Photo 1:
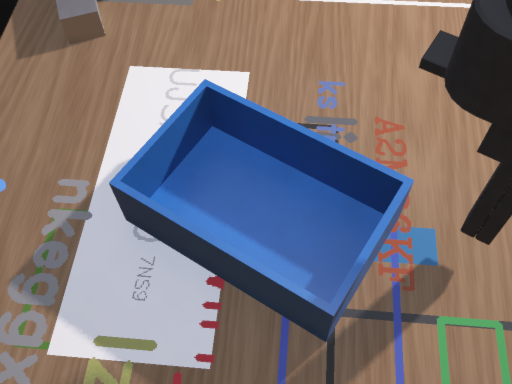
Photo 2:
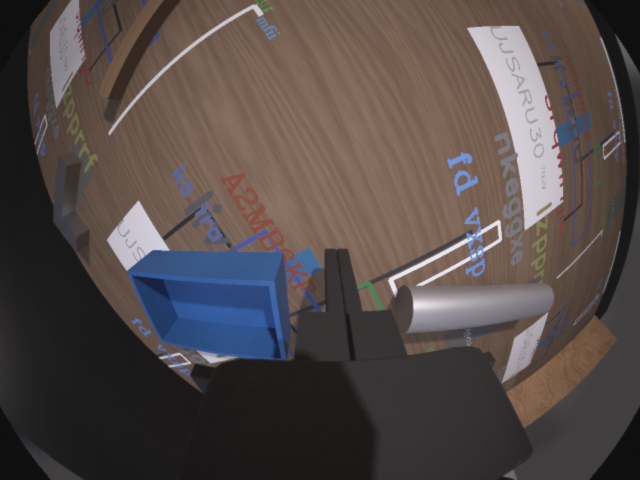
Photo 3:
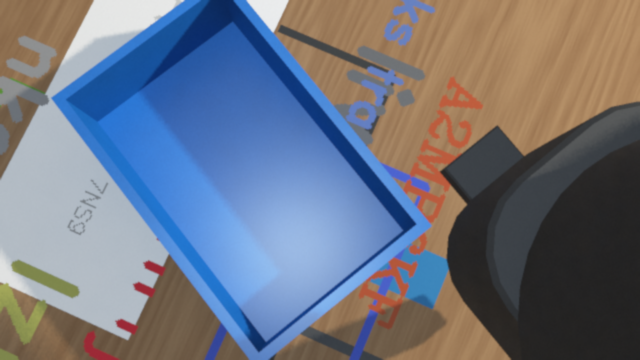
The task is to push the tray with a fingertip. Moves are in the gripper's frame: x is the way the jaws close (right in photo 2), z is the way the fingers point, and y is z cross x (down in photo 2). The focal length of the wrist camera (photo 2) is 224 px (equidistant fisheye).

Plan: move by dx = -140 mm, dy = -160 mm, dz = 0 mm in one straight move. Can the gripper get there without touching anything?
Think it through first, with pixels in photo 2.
Path of the gripper's tip: (336, 257) to (141, 56)
Height above the table: 18 mm to 18 mm
Nothing is in the way.
Answer: Yes.
